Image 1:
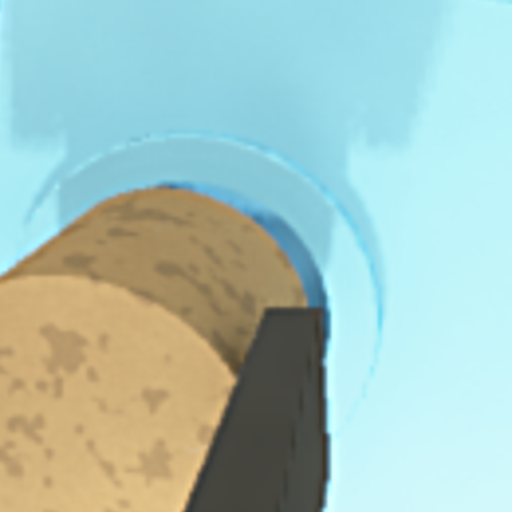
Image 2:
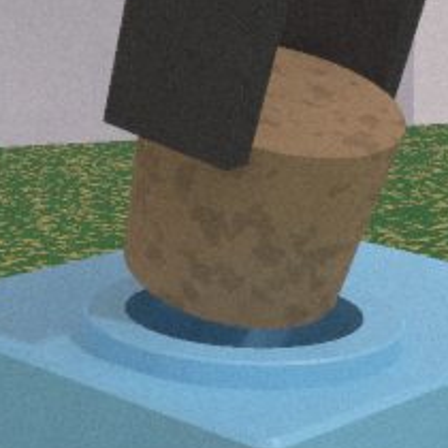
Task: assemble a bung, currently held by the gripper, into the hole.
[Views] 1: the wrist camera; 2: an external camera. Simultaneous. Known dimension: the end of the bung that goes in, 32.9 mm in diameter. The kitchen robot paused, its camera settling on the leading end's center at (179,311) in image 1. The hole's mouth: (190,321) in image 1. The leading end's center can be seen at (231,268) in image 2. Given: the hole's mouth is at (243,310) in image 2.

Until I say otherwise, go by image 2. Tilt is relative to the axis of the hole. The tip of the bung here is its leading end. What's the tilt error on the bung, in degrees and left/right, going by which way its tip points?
10° left

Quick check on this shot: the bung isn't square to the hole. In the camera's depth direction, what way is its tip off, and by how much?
Away from the camera, 14°

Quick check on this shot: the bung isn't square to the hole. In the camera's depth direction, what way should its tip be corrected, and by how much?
Toward the camera, 14°

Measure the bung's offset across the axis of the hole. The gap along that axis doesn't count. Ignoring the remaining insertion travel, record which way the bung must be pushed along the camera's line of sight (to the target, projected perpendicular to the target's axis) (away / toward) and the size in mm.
Toward, 1 mm

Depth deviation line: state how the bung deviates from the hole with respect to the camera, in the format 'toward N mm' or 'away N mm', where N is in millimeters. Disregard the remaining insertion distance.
away 1 mm
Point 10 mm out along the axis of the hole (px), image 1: (169,340)
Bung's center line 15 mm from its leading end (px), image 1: (130,376)
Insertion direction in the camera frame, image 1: [0.00, -0.15, 0.99]
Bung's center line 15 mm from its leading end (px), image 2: (255,174)
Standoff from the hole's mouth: 6 mm
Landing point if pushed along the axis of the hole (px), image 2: (228,306)
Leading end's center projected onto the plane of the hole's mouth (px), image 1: (191,301)
